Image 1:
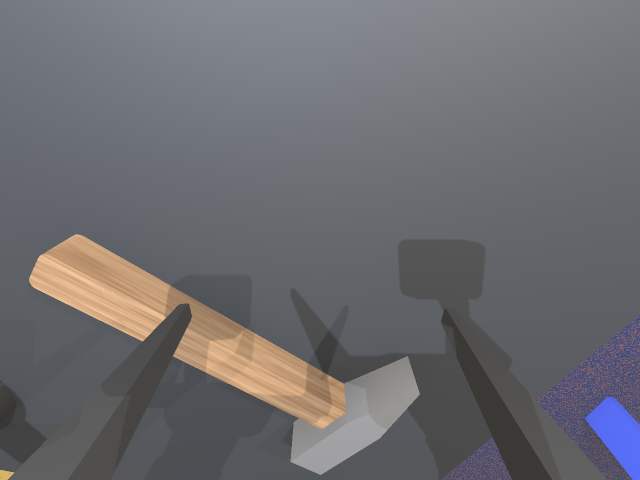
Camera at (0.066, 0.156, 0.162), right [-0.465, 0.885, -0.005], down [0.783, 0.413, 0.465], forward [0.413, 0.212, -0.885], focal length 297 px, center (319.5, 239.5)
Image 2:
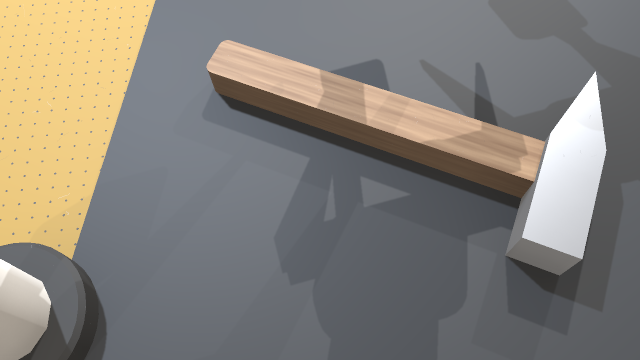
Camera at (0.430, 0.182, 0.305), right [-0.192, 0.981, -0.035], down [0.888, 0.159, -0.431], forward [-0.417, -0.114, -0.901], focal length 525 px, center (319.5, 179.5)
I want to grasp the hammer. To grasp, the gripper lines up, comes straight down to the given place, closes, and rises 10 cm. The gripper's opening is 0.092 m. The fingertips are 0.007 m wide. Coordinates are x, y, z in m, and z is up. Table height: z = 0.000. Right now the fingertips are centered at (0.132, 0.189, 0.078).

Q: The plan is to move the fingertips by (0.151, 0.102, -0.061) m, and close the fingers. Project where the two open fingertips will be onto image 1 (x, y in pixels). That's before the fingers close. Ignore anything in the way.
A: (288, 429) and (399, 431)

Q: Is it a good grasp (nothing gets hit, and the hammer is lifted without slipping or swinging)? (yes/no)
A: no

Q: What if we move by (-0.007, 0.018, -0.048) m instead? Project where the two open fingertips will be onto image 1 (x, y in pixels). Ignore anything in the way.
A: (265, 250) and (445, 253)

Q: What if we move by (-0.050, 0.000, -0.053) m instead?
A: (267, 155) and (470, 160)

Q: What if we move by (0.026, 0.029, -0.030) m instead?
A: (254, 324) and (433, 328)

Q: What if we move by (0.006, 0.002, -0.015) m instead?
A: (204, 297) and (424, 301)

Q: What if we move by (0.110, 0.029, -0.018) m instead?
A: (197, 434) and (352, 436)

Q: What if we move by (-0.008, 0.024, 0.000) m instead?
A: (259, 317) and (508, 322)

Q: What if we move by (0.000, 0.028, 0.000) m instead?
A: (262, 336) and (501, 340)

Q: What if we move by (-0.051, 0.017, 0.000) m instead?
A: (291, 216) and (591, 222)
